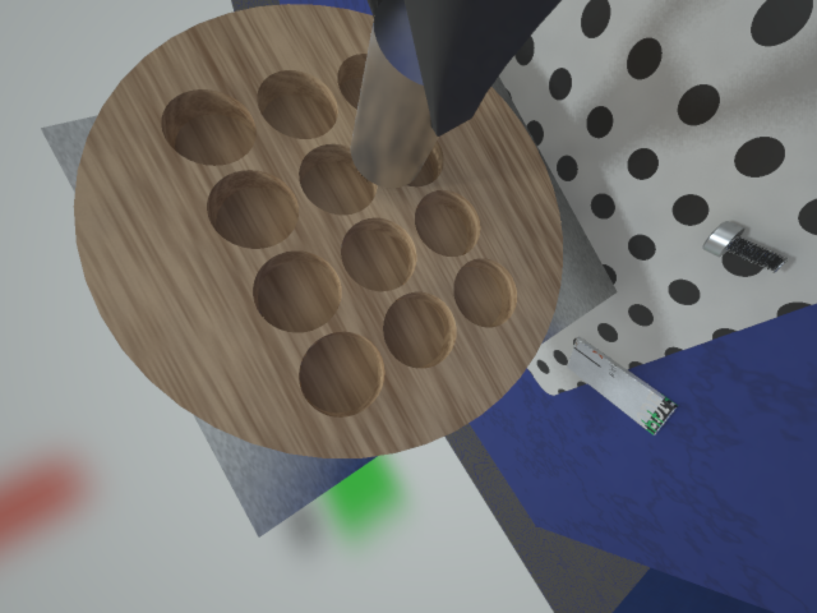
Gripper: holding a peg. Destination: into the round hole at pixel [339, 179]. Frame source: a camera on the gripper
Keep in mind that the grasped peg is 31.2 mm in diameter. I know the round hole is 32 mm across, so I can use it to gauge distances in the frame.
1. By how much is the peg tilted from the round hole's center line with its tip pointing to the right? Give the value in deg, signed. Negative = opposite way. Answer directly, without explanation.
0
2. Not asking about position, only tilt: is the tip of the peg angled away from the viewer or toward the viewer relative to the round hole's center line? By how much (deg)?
0 deg
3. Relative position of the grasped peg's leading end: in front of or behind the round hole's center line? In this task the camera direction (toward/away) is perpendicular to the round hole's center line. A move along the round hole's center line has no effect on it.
behind
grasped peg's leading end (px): [387, 154]
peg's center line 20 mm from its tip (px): [398, 123]
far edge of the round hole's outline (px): [348, 146]
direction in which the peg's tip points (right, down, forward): [-0.30, 0.17, 0.94]
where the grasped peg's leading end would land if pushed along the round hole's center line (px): [385, 159]
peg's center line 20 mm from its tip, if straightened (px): [398, 123]
